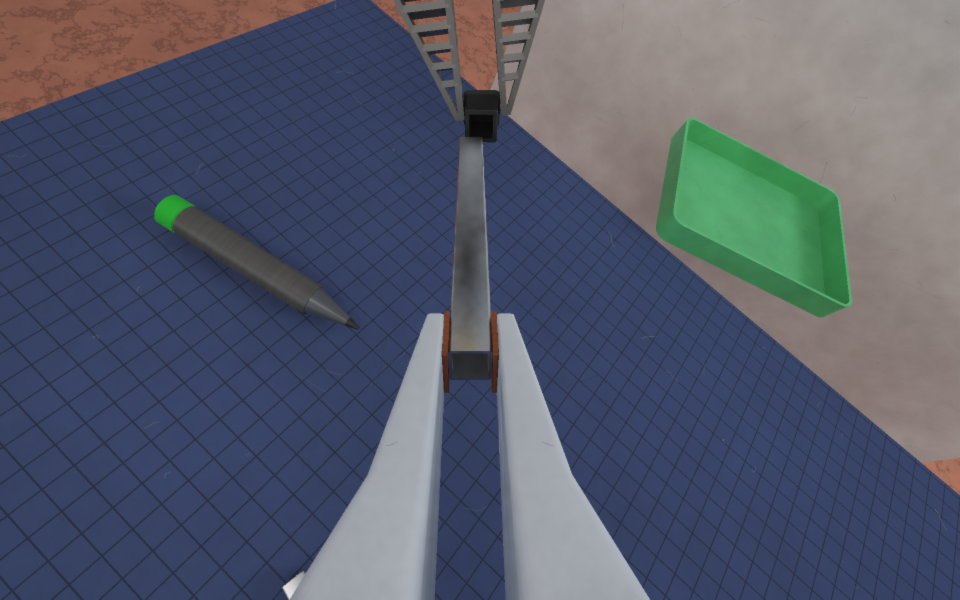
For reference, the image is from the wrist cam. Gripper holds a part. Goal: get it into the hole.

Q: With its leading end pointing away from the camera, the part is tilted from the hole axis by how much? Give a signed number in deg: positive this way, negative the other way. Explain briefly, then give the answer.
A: Leading end at (470, 148)
50 mm back along its center line: (470, 204)
If it were straight, that would be at (466, 205)
The difference has a component of 1.3 px closer to the camera
At about 2.49 px/mm, that's 1.3 / 2.49 = 0.5 mm
Its rear end leans asin(0.5 / 50) = 1° that way, so its leading end points farther from the camera
=> 1
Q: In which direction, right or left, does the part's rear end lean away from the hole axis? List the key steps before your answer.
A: Leading end at (470, 148)
50 mm back along its center line: (470, 204)
If it were straight, that would be at (466, 205)
The difference has a component of 4.2 px right
At about 2.82 px/mm, that's 4.2 / 2.82 = 1.5 mm
Its rear end leans asin(1.5 / 50) = 2° that way, so its leading end points left
=> Right
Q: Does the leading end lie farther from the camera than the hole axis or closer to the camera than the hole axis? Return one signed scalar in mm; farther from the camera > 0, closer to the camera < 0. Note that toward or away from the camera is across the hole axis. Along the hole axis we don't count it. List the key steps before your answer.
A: Leading end at (470, 148), hole at (481, 126)
Gap along the axis ≈ 9.9 mm
Pushed straight in, it lands at (471, 139)
Its miss has a component of 13.0 px farther from the camera
Scale that way ≈ 2.2 px/mm
Offset = 13.0 / 2.2 = 5.9 mm
=> 5.9
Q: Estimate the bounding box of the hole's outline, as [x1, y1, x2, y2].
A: [469, 114, 493, 138]
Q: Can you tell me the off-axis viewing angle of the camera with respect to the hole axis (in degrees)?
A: 21
